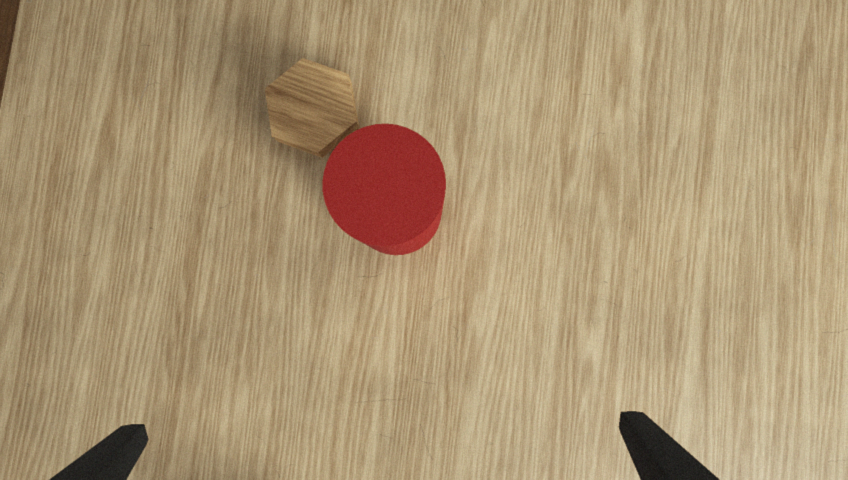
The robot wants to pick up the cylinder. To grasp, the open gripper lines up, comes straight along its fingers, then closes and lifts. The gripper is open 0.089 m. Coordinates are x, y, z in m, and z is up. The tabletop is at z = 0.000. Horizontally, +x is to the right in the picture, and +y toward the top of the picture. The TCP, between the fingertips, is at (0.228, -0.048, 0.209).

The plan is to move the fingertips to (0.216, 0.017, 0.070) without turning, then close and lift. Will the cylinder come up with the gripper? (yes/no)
yes

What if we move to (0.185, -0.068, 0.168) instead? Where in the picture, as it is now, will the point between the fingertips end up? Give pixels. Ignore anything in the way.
(236, 459)

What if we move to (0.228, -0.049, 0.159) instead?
(398, 380)

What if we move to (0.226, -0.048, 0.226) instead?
(359, 455)

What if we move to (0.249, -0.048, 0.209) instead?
(496, 426)

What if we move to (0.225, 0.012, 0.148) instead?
(394, 176)

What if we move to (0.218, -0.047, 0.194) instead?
(342, 403)

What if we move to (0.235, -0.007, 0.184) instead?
(422, 222)
